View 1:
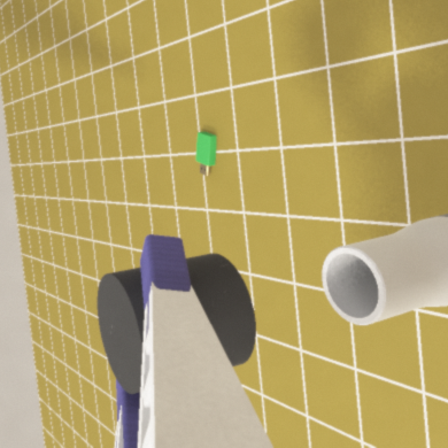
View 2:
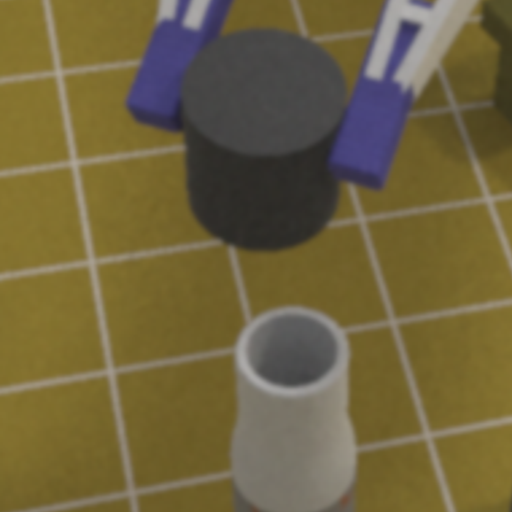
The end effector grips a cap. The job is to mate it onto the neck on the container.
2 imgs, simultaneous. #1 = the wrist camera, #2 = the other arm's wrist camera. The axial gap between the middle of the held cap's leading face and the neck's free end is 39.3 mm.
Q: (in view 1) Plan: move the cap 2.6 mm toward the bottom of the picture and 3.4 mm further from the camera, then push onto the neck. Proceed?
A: No. Tilt the cap's rear end 5.5 degrees nearer to the camera, pivoting on its leading end. Then make that move, and guide it straight on.
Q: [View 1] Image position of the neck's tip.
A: [351, 285]
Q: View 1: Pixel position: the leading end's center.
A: [224, 308]
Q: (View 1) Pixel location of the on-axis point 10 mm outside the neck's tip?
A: [320, 294]
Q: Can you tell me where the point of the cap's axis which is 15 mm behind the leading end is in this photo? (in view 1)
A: [160, 323]
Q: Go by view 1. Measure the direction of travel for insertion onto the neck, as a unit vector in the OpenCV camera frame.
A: [0.89, -0.13, 0.43]
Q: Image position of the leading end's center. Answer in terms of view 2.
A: [264, 190]
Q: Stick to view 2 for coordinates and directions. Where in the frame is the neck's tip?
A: [292, 350]
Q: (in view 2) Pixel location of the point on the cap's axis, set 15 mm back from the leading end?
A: [264, 130]
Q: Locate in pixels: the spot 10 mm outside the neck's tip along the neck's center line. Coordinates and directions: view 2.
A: [291, 314]
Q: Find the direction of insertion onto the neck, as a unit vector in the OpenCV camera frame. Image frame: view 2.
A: [-0.09, 0.64, 0.76]
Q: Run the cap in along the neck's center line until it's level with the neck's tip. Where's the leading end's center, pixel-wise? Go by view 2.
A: [268, 343]
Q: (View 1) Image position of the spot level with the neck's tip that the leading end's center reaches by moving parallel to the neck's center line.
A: [357, 272]
